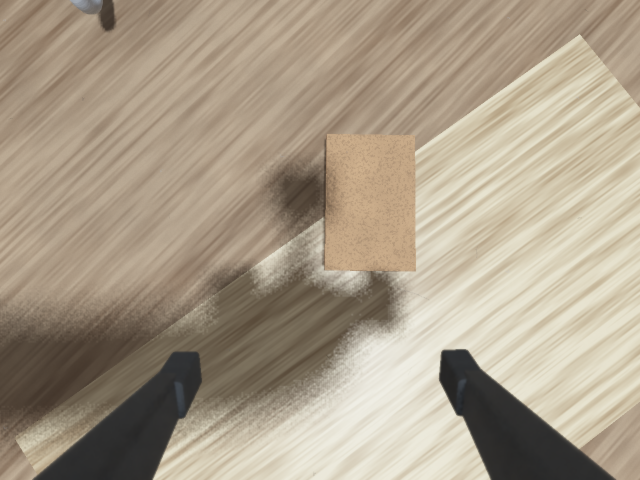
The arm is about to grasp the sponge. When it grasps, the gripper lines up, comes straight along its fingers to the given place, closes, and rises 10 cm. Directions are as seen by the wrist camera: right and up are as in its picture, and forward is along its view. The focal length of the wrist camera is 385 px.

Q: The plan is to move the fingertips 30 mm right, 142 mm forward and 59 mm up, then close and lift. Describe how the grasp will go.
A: It's held firmly, and lifts cleanly.

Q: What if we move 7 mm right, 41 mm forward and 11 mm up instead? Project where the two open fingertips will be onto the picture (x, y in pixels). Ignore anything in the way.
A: (249, 306) and (424, 305)

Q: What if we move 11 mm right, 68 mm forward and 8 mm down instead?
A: (268, 336) and (417, 334)
